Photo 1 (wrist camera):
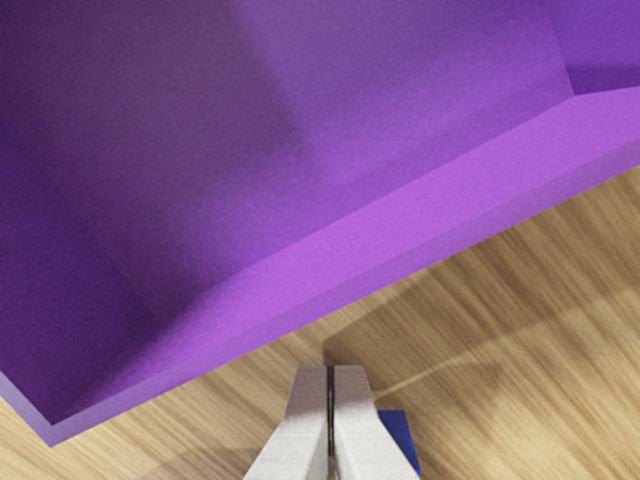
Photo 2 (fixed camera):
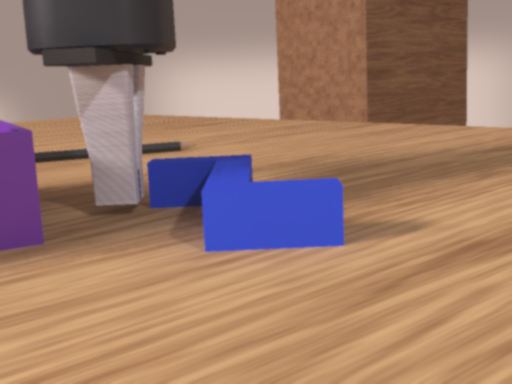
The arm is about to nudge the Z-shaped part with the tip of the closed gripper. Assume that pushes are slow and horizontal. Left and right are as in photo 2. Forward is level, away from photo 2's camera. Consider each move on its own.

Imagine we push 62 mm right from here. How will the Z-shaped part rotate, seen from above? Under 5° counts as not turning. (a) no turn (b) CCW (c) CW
c

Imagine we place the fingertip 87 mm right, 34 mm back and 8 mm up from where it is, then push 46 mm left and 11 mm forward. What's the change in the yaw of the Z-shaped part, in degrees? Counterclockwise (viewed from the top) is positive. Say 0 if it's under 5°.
0

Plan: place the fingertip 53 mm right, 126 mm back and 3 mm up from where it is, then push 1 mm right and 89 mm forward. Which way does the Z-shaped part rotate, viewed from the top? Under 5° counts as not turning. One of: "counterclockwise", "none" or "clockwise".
none

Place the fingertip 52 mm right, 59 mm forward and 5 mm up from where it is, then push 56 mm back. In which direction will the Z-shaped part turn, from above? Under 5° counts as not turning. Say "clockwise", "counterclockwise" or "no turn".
no turn

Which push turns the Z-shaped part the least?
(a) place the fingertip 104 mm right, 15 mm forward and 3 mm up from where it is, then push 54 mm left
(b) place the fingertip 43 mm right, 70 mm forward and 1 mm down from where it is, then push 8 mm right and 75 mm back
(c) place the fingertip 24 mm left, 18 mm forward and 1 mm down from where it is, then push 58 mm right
(b)

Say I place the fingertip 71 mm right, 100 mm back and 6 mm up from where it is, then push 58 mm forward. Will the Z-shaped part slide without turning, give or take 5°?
No

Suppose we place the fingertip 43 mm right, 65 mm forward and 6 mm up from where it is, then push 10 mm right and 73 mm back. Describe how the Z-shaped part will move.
It slides along with almost no turn.

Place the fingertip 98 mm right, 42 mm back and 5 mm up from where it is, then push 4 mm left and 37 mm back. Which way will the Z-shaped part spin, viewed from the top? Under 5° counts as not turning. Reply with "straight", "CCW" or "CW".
CW

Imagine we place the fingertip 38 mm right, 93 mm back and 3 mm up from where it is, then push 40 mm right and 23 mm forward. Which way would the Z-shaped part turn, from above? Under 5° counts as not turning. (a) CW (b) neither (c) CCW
c
